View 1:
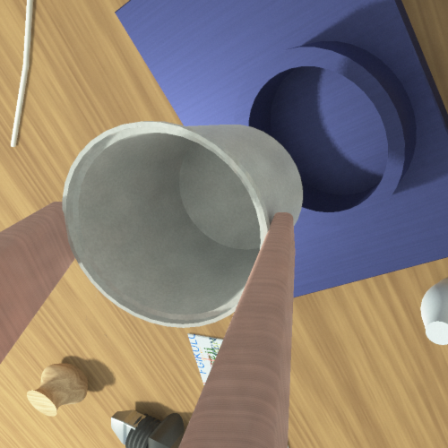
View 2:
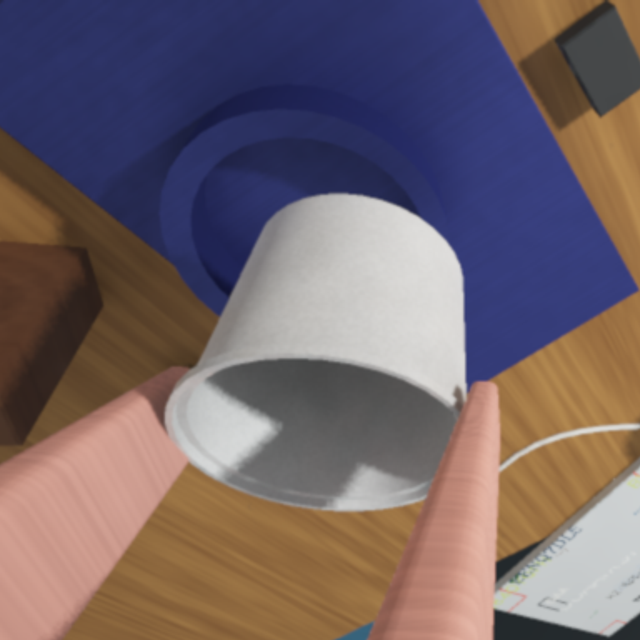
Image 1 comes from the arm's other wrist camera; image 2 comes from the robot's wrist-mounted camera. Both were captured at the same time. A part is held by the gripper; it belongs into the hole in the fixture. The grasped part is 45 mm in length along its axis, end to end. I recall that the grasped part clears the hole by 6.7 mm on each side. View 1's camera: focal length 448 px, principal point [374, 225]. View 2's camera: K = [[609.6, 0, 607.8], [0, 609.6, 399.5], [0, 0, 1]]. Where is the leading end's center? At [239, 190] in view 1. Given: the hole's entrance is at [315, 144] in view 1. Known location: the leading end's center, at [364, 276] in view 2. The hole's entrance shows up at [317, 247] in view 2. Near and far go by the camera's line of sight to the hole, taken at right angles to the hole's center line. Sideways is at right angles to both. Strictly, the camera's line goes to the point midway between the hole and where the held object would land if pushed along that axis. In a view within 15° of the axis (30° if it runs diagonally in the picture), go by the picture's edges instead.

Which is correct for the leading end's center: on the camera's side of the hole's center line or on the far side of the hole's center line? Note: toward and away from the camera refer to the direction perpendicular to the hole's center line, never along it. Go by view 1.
Far side
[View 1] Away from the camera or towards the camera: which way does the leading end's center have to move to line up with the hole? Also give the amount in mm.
Towards, 15 mm
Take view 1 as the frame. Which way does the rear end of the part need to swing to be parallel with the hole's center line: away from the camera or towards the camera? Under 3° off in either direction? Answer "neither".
Away
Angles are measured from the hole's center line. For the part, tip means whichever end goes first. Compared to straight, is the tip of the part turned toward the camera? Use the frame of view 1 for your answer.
No
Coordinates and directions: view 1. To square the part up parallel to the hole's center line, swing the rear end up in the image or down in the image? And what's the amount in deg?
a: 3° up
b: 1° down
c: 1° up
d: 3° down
d
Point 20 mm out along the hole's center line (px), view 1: [292, 162]
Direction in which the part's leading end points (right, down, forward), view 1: [0.11, -0.29, 0.95]
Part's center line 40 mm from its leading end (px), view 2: [335, 424]
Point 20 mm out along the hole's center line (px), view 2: [312, 286]
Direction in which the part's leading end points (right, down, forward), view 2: [-0.10, -0.80, 0.59]
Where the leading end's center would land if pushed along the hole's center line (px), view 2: [365, 215]
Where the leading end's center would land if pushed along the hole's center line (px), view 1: [283, 159]
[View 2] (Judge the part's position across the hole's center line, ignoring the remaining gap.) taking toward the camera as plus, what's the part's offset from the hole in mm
+11 mm
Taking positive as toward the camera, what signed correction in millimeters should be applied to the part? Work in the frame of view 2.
-11 mm
